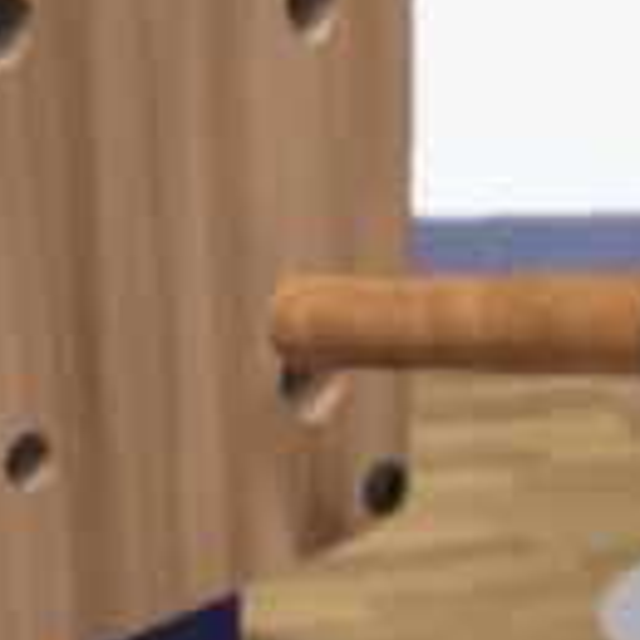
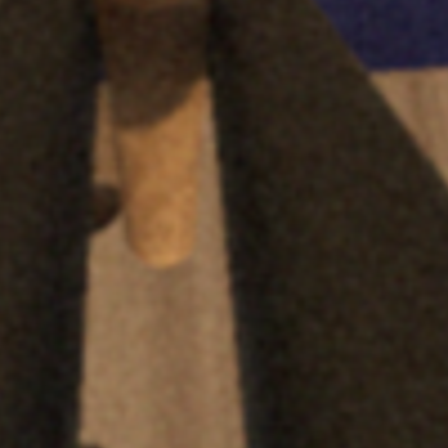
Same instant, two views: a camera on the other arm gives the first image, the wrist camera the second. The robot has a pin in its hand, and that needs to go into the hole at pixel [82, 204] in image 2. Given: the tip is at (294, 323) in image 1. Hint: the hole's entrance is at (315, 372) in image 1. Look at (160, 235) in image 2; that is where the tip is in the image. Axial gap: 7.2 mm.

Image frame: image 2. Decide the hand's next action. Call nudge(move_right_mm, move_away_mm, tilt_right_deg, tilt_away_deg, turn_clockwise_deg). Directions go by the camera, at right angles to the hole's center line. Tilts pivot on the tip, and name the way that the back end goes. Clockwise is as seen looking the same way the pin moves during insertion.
nudge(-10.4, 10.1, 1, 11, 0)
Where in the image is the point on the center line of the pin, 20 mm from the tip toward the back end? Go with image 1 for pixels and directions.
(444, 323)
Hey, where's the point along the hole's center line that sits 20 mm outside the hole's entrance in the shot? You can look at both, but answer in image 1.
(455, 411)
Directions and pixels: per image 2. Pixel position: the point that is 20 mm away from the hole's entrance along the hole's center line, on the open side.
(73, 126)
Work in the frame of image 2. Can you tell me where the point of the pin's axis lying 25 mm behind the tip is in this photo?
(158, 168)
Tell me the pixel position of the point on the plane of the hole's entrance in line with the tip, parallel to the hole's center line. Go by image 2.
(161, 259)
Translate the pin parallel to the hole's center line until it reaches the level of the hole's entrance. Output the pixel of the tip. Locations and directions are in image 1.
(243, 309)
